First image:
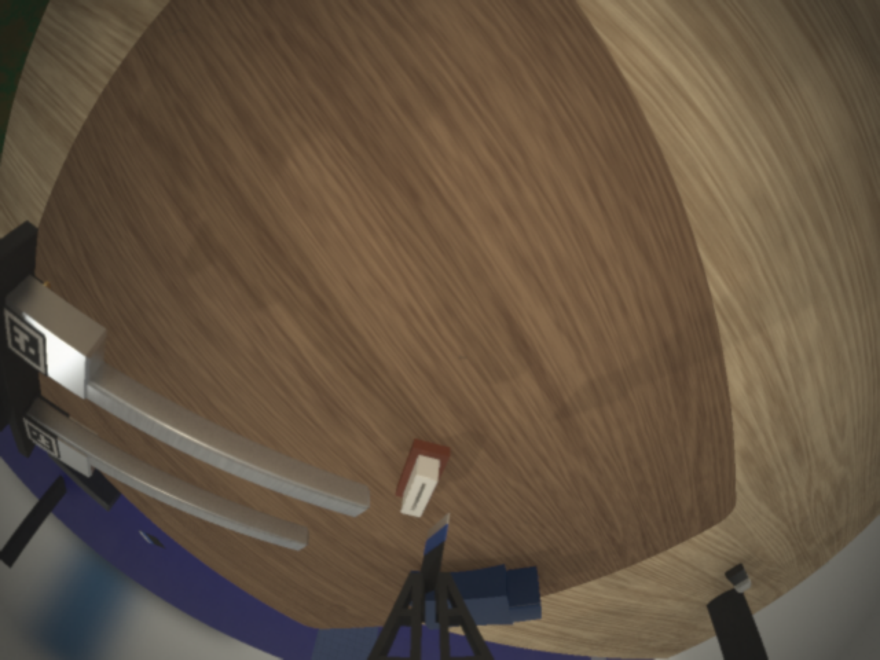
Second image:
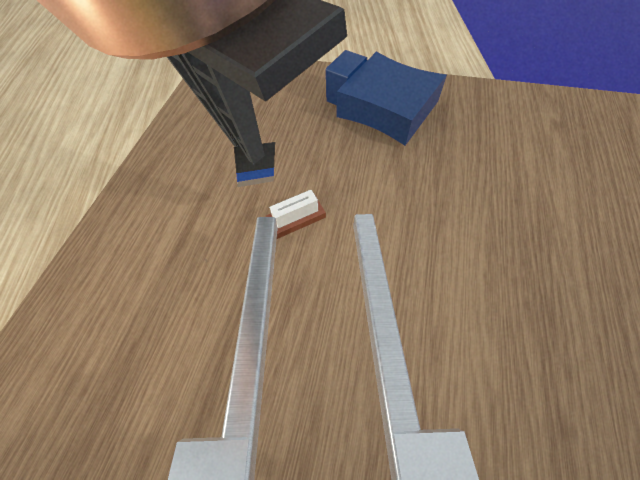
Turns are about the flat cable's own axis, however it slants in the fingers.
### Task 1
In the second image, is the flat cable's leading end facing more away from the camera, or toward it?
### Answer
Away

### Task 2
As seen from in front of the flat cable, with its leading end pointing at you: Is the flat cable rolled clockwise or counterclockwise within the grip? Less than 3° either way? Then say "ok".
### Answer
Counterclockwise

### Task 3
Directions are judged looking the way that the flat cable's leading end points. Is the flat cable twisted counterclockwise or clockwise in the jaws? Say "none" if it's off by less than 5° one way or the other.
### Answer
Clockwise
